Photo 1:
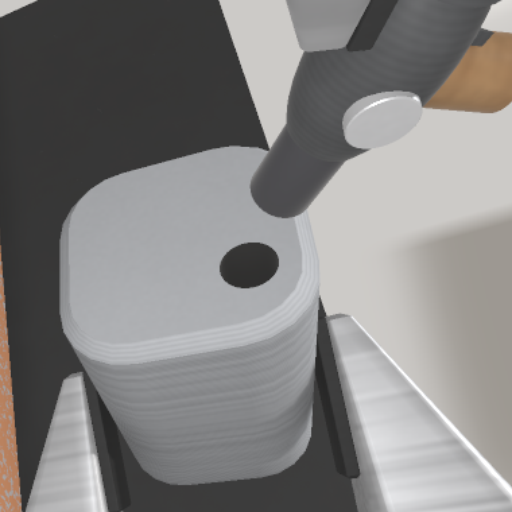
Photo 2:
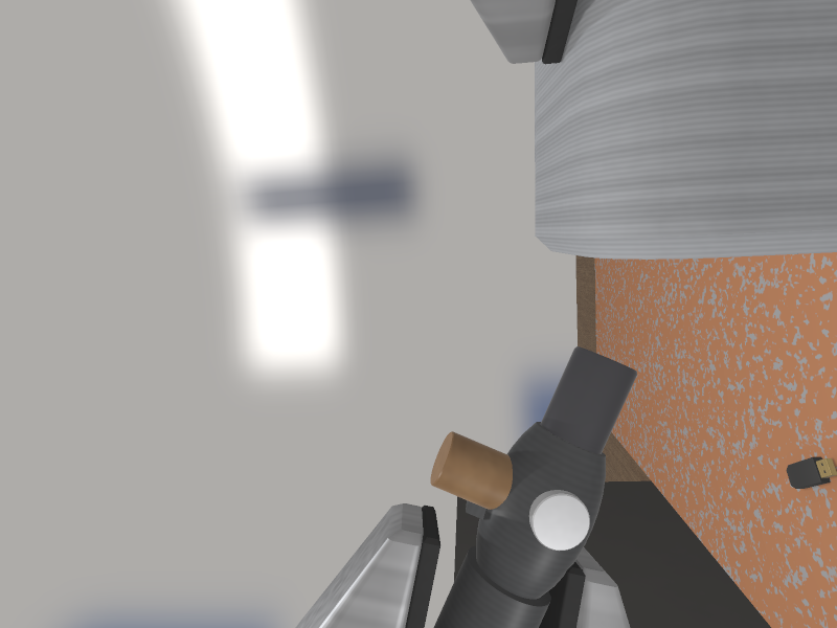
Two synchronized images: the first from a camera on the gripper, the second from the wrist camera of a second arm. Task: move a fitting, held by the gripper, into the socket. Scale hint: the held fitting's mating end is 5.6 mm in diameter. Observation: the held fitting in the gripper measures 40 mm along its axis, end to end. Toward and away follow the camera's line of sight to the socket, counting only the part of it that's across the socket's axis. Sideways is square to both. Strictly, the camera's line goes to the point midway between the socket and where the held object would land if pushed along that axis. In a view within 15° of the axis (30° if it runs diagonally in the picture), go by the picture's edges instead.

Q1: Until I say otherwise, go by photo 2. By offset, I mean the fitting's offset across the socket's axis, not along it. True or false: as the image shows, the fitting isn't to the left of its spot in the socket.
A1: False

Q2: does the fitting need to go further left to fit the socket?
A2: no

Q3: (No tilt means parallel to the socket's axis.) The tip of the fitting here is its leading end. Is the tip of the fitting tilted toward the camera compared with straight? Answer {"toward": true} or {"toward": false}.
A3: {"toward": false}

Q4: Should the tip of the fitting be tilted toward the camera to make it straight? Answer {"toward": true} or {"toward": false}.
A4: {"toward": true}

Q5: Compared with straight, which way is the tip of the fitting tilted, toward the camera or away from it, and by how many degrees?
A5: Away from the camera, 18°

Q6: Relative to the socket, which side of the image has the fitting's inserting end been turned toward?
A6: Right

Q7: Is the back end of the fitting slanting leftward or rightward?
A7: It slants leftward.
